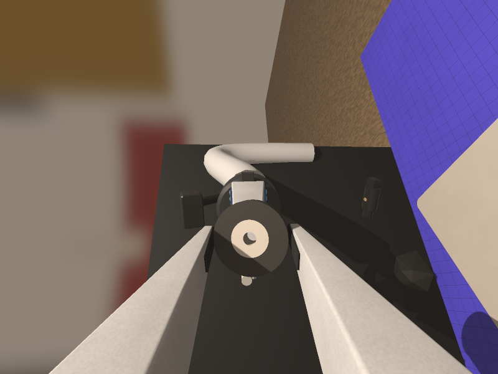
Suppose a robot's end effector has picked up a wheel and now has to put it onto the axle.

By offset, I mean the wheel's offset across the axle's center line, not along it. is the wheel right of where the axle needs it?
yes
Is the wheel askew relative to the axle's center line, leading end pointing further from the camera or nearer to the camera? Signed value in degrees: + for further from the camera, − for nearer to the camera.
8
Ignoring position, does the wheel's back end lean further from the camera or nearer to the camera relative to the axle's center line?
Nearer
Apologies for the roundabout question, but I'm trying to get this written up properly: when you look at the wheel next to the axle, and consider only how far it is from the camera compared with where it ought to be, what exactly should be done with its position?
Move it farther from the camera
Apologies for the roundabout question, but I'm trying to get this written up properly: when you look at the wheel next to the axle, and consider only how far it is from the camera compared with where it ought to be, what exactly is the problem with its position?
It's too close to the camera
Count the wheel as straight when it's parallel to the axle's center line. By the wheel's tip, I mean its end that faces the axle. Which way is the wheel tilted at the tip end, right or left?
Right
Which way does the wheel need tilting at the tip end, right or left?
Left
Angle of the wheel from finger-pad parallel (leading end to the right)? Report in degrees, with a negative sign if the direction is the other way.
10
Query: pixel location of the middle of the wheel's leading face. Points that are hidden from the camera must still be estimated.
(253, 234)
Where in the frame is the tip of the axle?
(246, 280)
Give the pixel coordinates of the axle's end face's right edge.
(252, 280)
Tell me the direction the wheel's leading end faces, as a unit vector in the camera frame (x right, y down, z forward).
[0.18, 0.00, 0.98]
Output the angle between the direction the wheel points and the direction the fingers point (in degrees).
22
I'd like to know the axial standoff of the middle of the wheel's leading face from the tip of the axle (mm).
5
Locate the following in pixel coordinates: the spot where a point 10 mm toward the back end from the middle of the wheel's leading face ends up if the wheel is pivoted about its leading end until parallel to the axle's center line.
(253, 240)
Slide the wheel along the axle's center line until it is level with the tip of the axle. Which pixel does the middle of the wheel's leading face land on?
(253, 231)
